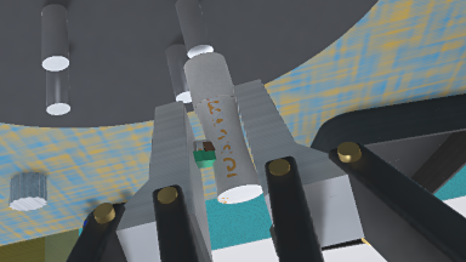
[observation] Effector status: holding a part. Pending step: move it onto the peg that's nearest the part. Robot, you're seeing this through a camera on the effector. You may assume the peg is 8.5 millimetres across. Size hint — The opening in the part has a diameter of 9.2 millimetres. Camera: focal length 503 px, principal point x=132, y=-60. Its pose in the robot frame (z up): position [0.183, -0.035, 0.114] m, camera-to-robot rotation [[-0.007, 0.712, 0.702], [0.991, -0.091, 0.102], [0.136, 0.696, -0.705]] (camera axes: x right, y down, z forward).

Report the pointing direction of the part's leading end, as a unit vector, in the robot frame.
[0.01, 0.00, -1.00]
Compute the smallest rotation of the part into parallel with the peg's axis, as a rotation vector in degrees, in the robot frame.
[0, 1, 0]
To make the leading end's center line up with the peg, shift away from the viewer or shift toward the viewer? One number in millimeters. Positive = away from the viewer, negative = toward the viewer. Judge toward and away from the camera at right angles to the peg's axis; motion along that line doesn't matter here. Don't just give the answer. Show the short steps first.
Leading end at x=204, y=63, peg at x=200, y=52
Gap along the axis ≈ 4.7 mm
Pushed straight on, it lands at x=200, y=51
Its miss has a component of 0.9 px toward the viewer
Scale that way ≈ 1.61 px/mm
Offset = 0.9 / 1.61 = 0.6 mm
Final answer: +0.6
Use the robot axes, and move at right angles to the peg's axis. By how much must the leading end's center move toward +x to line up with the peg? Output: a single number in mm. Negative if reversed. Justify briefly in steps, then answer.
Move to the right ≈ -0.3 mm, along [-0.24, 0.97, 0.00]
Move away from the viewer ≈ 0.5 mm, along [0.97, 0.24, 0.00]
x: -0.3 × -0.24 + 0.5 × 0.97 = 0.6 mm
Final answer: +0.6
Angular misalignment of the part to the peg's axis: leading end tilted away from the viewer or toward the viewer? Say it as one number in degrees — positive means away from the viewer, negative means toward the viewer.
+1
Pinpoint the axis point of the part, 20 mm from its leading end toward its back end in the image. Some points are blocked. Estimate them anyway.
x=220, y=122
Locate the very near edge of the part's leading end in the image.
x=201, y=52
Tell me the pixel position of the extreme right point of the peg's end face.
x=212, y=49
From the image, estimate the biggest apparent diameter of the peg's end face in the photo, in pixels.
26 px
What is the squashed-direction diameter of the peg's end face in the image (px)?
14 px
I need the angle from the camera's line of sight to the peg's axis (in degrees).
59°
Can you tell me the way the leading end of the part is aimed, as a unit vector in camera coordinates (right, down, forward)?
[-0.14, -0.69, 0.71]
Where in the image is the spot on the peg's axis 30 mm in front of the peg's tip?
x=224, y=141
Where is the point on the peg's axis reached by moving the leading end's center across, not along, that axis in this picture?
x=203, y=64
